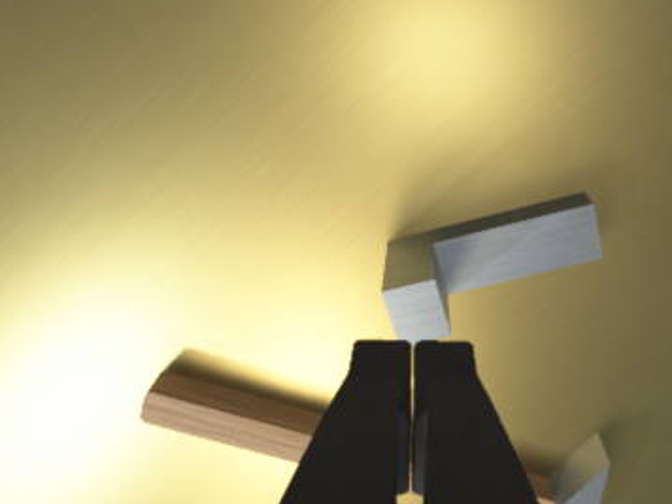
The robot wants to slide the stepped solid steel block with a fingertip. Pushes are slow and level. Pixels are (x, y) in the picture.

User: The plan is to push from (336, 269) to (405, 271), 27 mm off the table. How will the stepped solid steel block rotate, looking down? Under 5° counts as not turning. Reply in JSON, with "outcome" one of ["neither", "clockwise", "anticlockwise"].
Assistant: {"outcome": "neither"}
